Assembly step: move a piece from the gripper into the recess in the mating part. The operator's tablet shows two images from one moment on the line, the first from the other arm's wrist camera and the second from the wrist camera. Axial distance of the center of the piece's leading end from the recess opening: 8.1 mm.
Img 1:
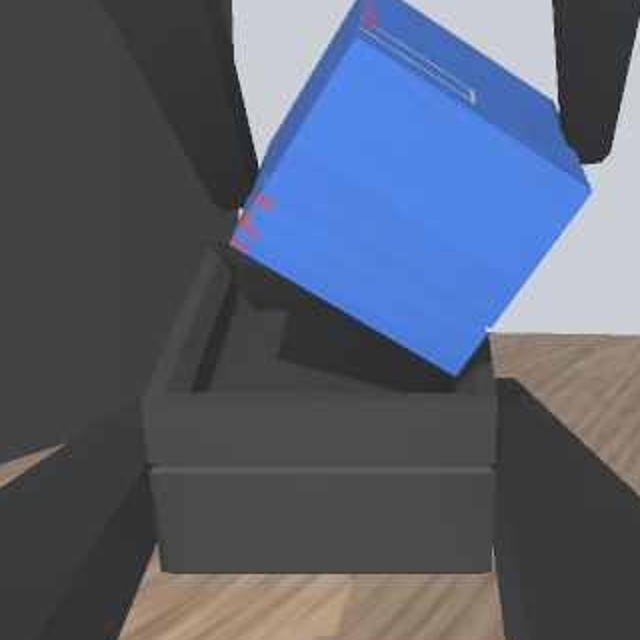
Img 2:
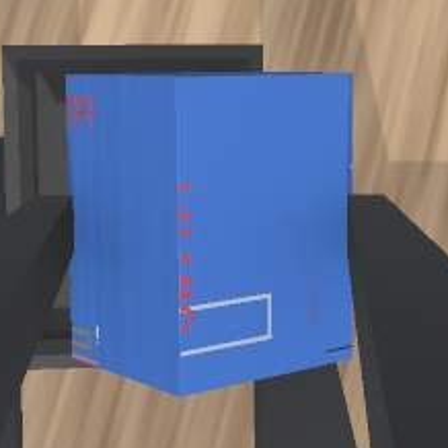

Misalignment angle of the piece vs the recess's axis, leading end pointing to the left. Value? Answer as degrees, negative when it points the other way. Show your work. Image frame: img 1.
Leading end at (353, 249)
20 mm back along its center line: (441, 117)
If it were straight, that would be at (349, 90)
The difference has a component of 91.3 px to the right
At about 8.42 px/mm, that's 91.3 / 8.42 = 10.8 mm
Its back end leans asin(10.8 / 20) = 33° that way, so its leading end points to the left
Final answer: 33
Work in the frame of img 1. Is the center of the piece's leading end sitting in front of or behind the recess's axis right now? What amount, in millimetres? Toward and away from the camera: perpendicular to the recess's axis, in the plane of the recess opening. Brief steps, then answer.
Leading end at (353, 249), recess at (332, 311)
Gap along the axis ≈ 8.1 mm
Pushed straight in, it lands at (354, 308)
Its miss has a component of 1.8 px away from the viewer
Scale that way ≈ 3.11 px/mm
Offset = 1.8 / 3.11 = 0.6 mm
Final answer: Behind, 0.6 mm
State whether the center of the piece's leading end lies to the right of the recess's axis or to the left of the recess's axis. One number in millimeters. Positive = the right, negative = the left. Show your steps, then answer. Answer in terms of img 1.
Leading end at (353, 249), recess at (332, 311)
Gap along the axis ≈ 8.1 mm
Pushed straight in, it lands at (354, 308)
Its miss has a component of 21.9 px to the right
Scale that way ≈ 7.79 px/mm
Offset = 21.9 / 7.79 = 2.8 mm
Final answer: 2.8
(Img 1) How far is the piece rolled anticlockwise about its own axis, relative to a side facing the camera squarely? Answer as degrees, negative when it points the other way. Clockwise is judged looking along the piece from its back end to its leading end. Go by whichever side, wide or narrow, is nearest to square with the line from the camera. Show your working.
Across its leading end, its midline runs from (251, 188) to (450, 308)
Square to the camera, that would run from (254, 183) to (449, 314)
So it's rolled about 9° anticlockwise
Final answer: 9
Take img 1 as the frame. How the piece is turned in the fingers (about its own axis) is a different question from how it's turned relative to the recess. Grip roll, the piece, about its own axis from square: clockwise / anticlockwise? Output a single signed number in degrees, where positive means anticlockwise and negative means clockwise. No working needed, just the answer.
0
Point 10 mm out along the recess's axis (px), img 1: (330, 237)
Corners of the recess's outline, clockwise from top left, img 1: (234, 253), (448, 253), (458, 384), (184, 384)
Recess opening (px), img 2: (136, 207)
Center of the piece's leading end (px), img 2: (156, 208)
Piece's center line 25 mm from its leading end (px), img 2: (265, 226)
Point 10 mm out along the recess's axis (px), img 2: (137, 216)
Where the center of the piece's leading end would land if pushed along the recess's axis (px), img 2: (154, 202)
